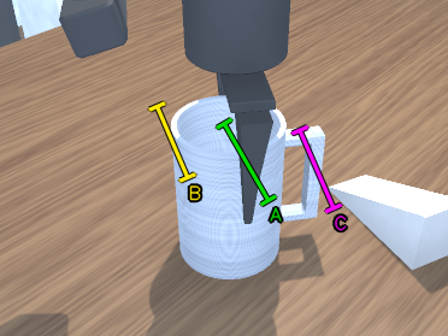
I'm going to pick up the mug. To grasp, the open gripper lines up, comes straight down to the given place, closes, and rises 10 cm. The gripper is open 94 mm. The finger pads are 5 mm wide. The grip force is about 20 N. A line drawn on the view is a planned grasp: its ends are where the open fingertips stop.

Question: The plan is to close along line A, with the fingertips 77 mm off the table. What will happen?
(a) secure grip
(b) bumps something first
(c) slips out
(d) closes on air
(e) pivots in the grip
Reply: a
